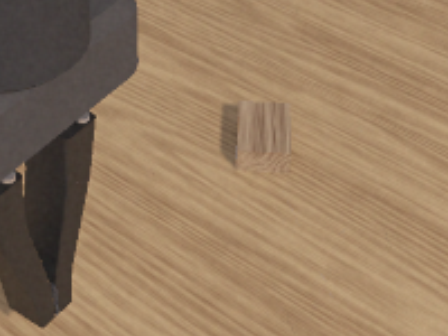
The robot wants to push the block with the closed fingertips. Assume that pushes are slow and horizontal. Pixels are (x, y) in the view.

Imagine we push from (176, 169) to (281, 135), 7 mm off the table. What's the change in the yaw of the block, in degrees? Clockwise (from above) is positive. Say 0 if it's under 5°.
-60
